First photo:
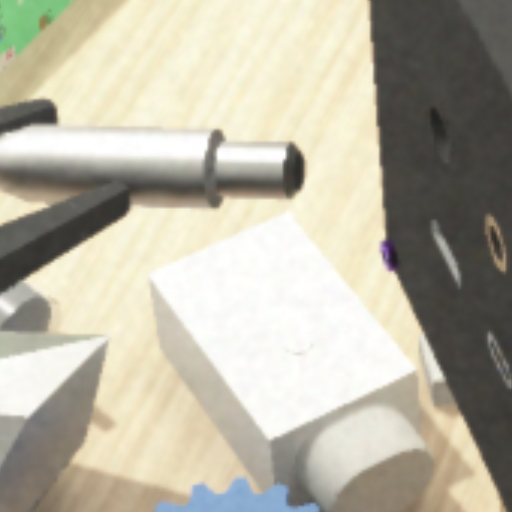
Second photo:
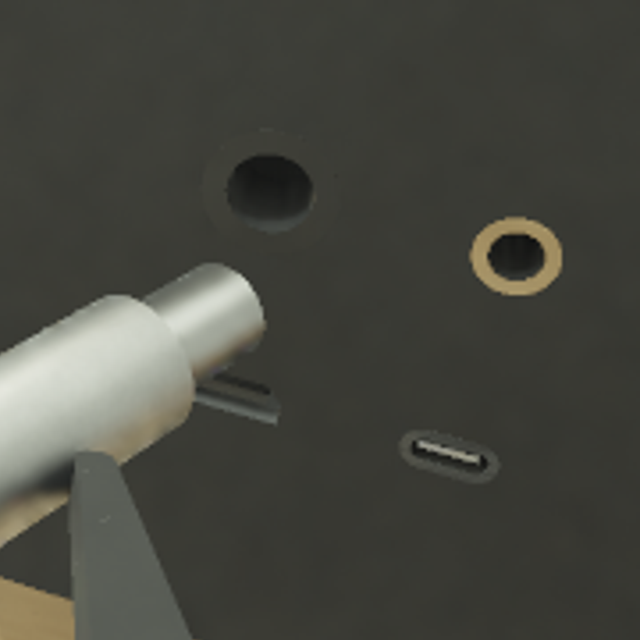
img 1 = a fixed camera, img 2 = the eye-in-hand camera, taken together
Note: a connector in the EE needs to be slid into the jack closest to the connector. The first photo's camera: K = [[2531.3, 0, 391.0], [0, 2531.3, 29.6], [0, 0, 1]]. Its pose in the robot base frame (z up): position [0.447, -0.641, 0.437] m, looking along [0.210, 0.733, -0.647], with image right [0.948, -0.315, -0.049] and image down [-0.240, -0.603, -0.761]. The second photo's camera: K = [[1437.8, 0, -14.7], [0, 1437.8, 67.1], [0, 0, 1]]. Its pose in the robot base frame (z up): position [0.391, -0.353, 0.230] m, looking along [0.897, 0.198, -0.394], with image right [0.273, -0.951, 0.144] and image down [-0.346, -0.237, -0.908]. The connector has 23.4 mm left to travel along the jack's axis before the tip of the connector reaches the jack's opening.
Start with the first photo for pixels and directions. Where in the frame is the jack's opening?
[439, 134]
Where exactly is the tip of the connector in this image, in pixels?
[299, 171]
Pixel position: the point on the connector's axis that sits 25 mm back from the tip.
[152, 167]
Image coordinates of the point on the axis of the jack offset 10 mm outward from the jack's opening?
[380, 150]
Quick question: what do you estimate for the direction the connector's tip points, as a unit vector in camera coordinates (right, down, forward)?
[0.97, 0.01, -0.26]
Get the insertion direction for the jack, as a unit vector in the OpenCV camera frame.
[0.95, -0.24, 0.21]
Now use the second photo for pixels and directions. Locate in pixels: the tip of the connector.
[233, 303]
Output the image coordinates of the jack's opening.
[270, 193]
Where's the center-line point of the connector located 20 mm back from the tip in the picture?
[91, 391]
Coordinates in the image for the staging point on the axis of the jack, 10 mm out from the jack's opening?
[260, 234]
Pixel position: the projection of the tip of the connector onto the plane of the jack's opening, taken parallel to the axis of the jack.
[258, 198]
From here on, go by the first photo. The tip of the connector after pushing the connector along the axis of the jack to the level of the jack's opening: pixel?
[437, 134]
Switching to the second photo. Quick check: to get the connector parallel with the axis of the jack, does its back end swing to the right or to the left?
right
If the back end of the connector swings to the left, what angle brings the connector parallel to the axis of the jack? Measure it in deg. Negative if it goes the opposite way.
-30.2
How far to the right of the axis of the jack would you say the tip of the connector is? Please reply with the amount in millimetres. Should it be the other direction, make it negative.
-1.1
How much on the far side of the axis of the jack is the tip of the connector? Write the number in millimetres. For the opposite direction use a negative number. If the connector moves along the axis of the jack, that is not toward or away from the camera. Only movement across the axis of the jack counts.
0.9
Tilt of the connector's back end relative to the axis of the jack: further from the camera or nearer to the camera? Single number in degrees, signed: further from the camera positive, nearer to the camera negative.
6.9
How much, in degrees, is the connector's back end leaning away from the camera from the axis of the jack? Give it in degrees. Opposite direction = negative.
6.9
